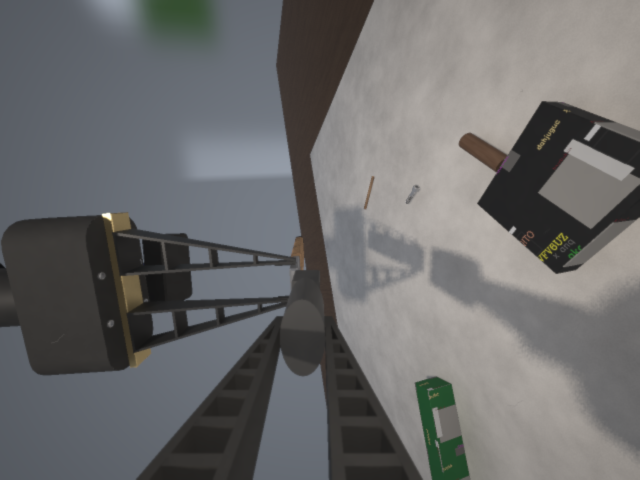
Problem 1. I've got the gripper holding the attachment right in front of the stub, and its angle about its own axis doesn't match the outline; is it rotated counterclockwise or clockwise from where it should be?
It's rotated 3° clockwise from where it should be.

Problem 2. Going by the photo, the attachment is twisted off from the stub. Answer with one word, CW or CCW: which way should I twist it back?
CCW

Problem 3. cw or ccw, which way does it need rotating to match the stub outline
ccw

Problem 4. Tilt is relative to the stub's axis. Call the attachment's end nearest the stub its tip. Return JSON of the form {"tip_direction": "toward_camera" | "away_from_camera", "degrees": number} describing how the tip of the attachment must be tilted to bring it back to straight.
{"tip_direction": "away_from_camera", "degrees": 2}

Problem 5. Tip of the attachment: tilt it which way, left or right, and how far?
3° to the left

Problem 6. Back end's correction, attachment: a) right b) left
a

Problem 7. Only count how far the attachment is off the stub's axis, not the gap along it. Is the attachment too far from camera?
Yes

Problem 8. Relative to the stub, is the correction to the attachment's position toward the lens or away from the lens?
Toward the lens

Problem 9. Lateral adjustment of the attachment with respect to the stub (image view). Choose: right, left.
Left

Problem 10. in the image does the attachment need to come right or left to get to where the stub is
left
